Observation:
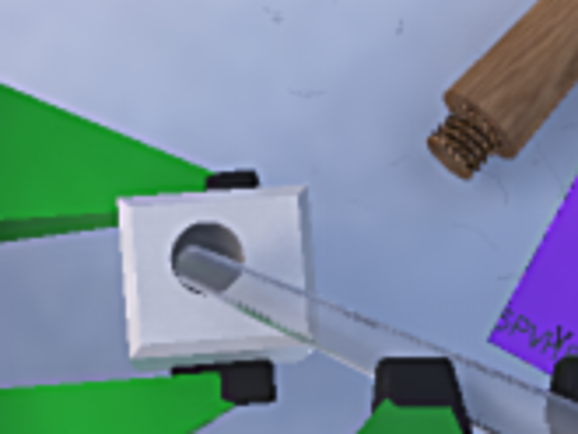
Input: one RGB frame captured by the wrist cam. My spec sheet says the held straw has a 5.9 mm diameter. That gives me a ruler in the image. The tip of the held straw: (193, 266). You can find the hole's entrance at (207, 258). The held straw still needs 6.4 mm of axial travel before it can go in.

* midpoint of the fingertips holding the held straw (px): (498, 387)
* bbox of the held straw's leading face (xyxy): [175, 246, 212, 286]
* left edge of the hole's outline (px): (170, 258)
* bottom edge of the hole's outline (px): (207, 295)
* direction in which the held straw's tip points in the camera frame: [-0.37, -0.29, 0.88]
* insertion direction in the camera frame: [-0.04, 0.00, 1.00]
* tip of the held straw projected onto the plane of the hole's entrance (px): (193, 272)

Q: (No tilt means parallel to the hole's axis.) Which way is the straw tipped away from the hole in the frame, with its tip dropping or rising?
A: rising

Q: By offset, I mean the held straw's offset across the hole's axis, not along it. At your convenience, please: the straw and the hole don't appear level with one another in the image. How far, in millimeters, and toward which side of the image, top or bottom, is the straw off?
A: Toward the bottom, 2.1 mm

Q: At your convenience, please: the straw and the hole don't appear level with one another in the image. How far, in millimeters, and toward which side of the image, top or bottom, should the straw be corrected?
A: Toward the top, 2.1 mm
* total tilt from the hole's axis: 26.6 degrees
